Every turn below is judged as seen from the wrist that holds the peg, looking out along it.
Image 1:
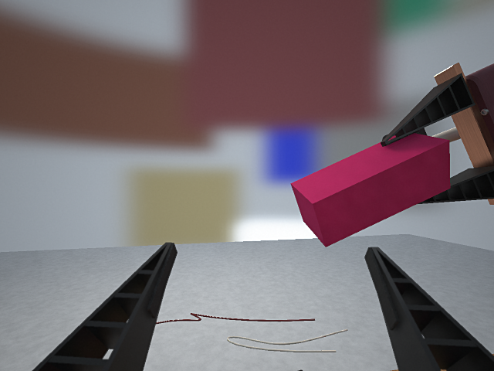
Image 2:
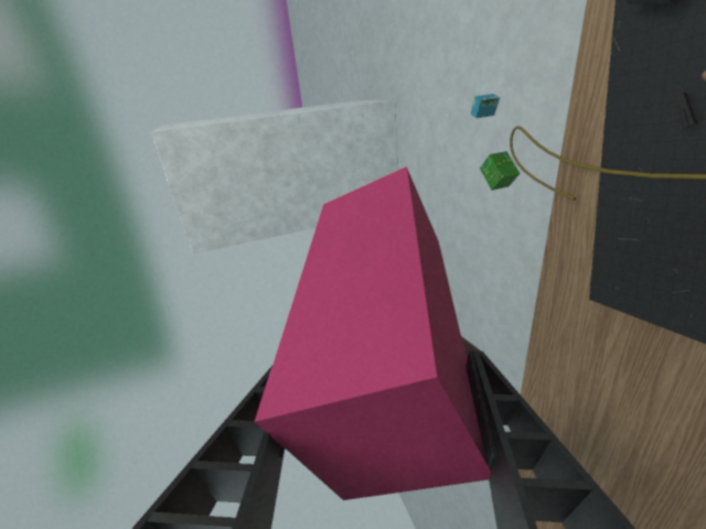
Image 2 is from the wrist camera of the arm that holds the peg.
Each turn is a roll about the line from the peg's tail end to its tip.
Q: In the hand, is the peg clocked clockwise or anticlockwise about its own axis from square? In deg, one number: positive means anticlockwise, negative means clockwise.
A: 24
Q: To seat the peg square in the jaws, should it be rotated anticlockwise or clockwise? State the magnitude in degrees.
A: 24 degrees clockwise
